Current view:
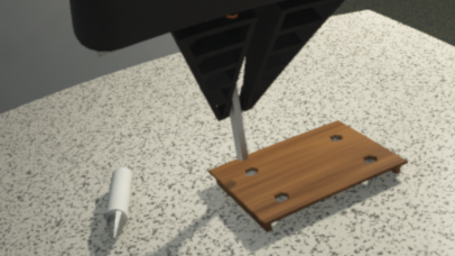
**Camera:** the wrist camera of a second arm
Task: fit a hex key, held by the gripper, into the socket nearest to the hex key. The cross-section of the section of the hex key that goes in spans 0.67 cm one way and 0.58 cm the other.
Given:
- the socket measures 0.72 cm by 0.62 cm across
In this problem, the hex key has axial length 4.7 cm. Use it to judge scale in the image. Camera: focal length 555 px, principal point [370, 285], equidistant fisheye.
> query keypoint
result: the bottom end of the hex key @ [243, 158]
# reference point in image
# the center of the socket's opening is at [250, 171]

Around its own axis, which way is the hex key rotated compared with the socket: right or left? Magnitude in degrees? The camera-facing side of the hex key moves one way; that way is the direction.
Can't tell exactly from this view: probably between 7 degrees left and 33 degrees right. I'd look again from closer, or from another side.

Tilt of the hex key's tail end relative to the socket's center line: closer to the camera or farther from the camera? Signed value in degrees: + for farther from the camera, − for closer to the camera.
5

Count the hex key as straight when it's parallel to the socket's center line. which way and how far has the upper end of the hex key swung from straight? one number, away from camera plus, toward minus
+5°

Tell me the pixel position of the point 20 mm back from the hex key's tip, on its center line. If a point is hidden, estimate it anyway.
[237, 122]

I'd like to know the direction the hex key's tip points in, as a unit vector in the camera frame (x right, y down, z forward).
[0.05, 0.78, 0.62]

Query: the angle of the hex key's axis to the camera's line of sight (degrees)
66

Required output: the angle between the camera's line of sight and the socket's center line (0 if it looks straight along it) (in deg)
60

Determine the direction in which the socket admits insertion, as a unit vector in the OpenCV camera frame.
[0.02, 0.73, 0.69]

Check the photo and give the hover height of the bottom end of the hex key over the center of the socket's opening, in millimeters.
8

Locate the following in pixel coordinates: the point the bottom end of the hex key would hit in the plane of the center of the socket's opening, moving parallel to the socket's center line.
[245, 171]

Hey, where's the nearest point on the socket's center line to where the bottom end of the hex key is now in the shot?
[248, 158]
